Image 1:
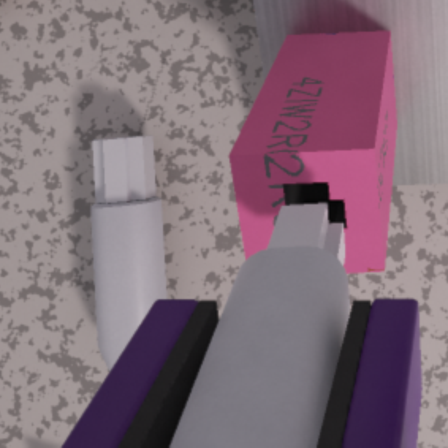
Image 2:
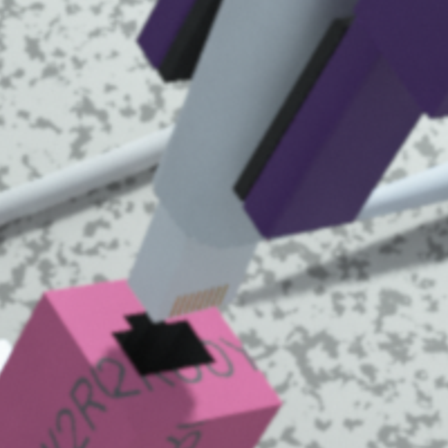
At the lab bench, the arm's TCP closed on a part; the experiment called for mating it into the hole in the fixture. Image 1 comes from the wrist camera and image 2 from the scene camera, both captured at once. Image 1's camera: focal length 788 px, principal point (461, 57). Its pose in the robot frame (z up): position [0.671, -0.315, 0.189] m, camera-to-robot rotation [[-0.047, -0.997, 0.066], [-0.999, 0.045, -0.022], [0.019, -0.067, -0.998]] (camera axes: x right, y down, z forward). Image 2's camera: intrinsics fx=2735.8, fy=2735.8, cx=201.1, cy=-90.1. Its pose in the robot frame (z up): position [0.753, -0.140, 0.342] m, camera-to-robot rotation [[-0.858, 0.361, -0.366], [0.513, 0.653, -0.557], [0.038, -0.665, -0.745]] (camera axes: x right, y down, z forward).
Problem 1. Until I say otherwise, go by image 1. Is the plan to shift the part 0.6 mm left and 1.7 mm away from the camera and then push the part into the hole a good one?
Not yet. Tilt the part's back end 8° away from the camera, pivoting on its tip. Then make that move, and guide it straight in.
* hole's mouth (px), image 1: (309, 215)
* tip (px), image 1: (307, 239)
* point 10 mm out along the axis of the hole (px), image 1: (300, 253)
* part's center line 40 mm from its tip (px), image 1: (260, 429)
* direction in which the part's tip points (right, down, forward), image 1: [-0.07, -0.25, 0.96]
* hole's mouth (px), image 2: (163, 347)
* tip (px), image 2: (179, 294)
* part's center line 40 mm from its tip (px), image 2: (282, 44)
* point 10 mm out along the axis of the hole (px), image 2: (197, 291)
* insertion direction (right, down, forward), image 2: [-0.41, 0.76, 0.51]
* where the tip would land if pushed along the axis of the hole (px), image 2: (150, 342)
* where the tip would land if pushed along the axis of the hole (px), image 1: (315, 207)
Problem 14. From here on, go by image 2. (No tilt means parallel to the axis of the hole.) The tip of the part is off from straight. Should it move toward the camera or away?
toward
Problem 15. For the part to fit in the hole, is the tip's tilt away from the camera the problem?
Yes
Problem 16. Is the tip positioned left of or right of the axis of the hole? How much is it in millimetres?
left, 1.7 mm
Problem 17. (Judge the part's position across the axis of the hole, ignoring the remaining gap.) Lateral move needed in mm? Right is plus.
1.7 mm
